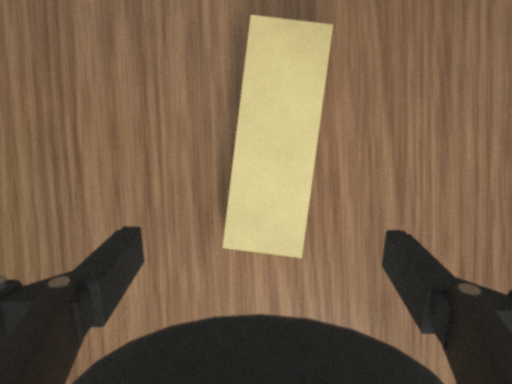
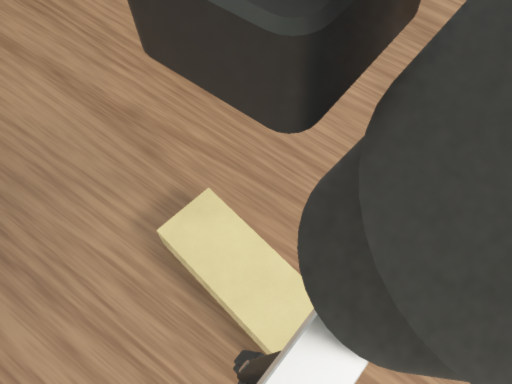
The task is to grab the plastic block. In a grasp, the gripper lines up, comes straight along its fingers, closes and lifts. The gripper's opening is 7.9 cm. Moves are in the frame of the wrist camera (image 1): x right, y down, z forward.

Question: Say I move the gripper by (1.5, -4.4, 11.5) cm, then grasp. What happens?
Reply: It's held firmly, and lifts cleanly.

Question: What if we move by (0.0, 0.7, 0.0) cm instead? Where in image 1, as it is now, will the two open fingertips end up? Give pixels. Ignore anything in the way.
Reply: (143, 264) and (383, 268)

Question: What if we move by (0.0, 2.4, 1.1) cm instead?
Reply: (152, 306) and (372, 310)

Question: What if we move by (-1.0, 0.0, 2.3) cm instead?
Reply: (134, 236) and (336, 239)
